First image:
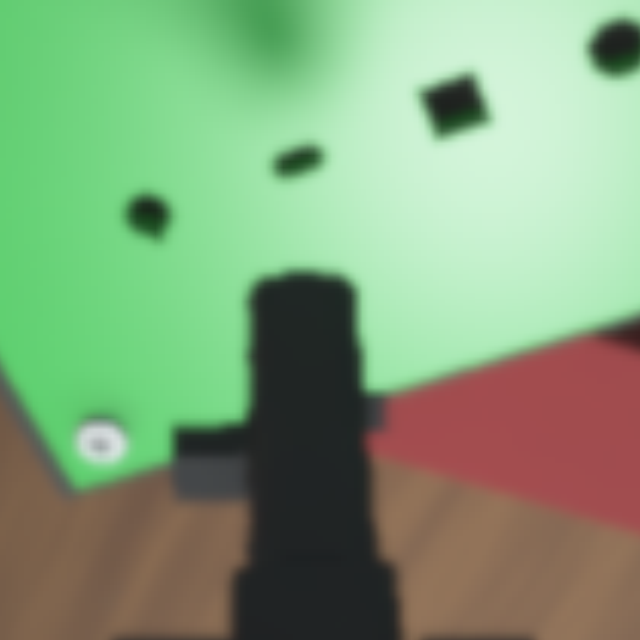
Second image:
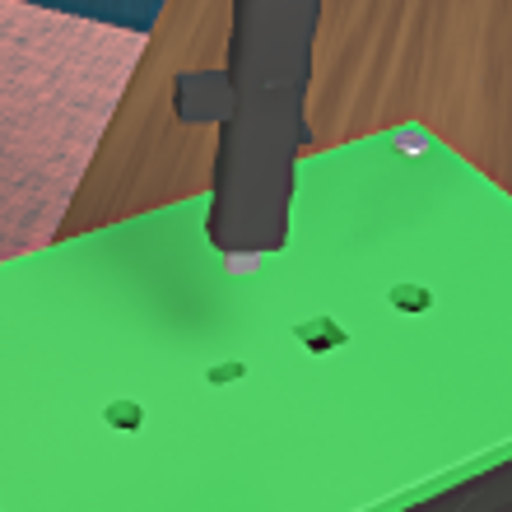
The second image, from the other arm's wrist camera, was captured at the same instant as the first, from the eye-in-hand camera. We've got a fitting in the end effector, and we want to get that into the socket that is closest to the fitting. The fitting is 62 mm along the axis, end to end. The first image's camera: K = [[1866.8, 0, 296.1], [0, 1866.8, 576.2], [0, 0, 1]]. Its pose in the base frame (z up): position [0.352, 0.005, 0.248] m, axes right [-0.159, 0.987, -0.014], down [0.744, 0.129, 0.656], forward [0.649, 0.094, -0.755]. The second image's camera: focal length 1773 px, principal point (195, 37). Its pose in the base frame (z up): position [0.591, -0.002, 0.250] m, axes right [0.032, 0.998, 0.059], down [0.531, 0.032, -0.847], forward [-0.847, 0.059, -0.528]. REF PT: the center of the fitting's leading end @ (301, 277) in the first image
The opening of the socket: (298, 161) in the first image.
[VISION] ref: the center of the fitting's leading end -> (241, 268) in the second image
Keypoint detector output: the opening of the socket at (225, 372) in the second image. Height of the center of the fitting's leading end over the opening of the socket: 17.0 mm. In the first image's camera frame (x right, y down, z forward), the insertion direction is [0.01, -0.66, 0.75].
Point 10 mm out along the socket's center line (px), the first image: (296, 220)
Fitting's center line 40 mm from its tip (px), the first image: (315, 606)
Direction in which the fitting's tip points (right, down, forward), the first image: [-0.02, -0.65, 0.76]
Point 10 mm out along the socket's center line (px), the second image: (231, 309)
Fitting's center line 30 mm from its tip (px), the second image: (270, 48)
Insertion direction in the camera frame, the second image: [-0.06, 0.85, 0.53]
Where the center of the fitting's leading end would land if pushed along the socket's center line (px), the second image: (231, 378)
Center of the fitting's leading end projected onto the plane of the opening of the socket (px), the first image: (303, 172)
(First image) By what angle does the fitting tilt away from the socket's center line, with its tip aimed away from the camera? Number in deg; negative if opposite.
+1
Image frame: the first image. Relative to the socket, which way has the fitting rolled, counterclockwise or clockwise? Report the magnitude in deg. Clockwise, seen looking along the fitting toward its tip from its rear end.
Can't tell exactly from this view: somewhere between 47 deg clockwise and 16 deg clockwise. I'd look again from closer, or from another side.
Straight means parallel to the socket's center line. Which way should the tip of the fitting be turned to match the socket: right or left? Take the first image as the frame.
Right
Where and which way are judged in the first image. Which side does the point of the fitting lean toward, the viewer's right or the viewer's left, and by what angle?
The viewer's left, 2°
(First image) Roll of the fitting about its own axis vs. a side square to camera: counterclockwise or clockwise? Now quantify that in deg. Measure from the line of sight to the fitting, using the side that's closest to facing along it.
Hard to tell from this view: probably between 13 deg clockwise and 19 deg counterclockwise. I'd look again from closer, or from another side.
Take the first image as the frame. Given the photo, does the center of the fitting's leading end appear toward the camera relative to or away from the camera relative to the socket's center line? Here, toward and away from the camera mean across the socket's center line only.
Away
